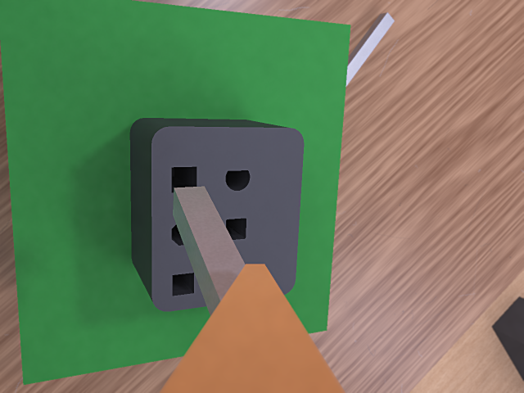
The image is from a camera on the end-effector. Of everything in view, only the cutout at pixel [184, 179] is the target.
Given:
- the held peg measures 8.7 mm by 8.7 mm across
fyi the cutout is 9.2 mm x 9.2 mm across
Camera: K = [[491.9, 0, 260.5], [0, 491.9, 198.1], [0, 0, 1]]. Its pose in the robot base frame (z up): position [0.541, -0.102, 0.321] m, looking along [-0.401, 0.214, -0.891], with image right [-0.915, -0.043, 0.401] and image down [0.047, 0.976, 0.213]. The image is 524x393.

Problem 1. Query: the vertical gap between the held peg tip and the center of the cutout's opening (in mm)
35.4
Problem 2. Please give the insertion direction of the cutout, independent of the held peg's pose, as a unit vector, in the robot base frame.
[0.00, 0.00, -1.00]
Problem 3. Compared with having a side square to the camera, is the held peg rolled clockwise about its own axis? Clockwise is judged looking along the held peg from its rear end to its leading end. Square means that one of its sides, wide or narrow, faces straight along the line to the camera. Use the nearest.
yes
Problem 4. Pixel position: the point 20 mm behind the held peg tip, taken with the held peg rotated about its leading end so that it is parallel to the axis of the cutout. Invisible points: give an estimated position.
[209, 216]
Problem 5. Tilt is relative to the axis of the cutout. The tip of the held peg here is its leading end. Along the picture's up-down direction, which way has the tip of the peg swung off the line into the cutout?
Upward
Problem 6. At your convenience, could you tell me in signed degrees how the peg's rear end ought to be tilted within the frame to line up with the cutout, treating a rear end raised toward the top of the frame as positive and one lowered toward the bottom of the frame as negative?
+16.5°
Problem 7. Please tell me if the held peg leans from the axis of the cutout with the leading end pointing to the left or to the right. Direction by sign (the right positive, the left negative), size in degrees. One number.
3.1
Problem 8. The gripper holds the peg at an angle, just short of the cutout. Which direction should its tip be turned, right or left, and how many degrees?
Left, 3.1 degrees
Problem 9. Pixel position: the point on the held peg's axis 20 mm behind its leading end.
[205, 238]
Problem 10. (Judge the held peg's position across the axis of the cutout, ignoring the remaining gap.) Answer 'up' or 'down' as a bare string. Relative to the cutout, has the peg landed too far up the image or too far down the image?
up
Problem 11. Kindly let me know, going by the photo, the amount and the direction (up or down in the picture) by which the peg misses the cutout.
Up, 1.2 mm
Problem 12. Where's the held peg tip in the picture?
[188, 199]
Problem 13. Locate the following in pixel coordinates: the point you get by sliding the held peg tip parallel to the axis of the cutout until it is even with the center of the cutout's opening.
[161, 178]
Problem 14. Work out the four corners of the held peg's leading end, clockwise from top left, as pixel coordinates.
[175, 188], [202, 187], [200, 210], [174, 212]
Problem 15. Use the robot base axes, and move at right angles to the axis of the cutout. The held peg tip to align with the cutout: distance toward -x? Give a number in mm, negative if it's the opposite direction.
8.4
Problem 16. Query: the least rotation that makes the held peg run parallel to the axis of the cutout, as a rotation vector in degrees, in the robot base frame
[17, -2, 0]
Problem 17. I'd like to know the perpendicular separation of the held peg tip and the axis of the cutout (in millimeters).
8.4
